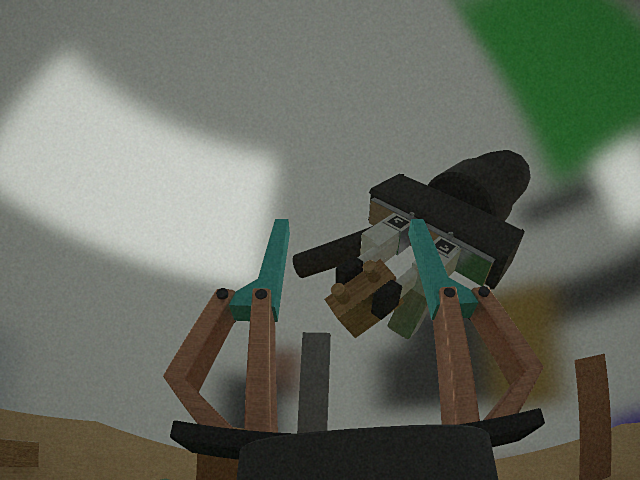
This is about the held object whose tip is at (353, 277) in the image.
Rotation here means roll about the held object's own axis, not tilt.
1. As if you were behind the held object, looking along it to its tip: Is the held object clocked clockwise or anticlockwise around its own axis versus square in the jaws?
anticlockwise
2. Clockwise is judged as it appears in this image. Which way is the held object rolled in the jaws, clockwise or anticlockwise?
clockwise
